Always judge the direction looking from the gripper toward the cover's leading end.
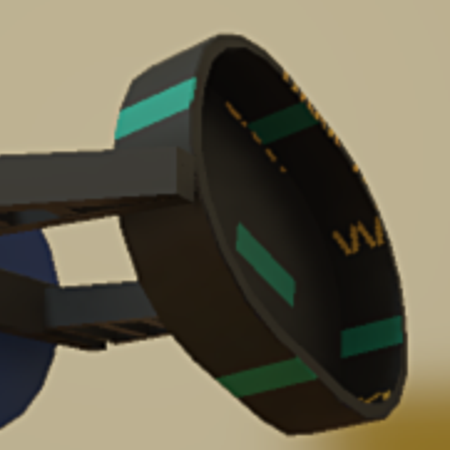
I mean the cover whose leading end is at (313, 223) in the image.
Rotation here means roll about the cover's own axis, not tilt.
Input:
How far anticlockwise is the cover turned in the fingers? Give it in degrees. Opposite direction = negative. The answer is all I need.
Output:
24
